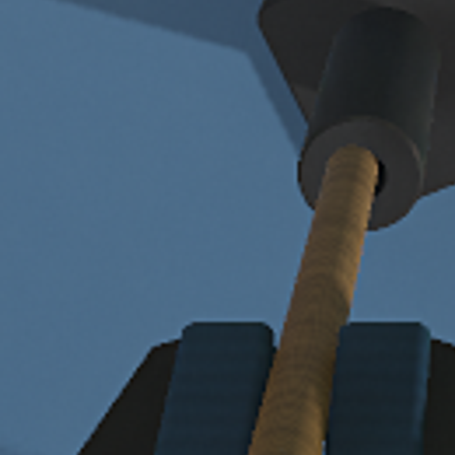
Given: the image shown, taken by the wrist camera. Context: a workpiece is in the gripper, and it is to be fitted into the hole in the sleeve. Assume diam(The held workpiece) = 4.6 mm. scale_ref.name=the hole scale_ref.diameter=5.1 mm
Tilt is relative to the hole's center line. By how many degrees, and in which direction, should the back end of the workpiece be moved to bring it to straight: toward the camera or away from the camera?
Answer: 3°, away from the camera
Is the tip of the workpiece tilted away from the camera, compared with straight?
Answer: Yes
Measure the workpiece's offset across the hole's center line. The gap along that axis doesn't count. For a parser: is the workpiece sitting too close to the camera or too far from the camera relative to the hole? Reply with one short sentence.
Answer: It is too close to the camera.
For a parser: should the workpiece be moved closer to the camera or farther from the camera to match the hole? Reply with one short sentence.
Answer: It should be moved farther from the camera.
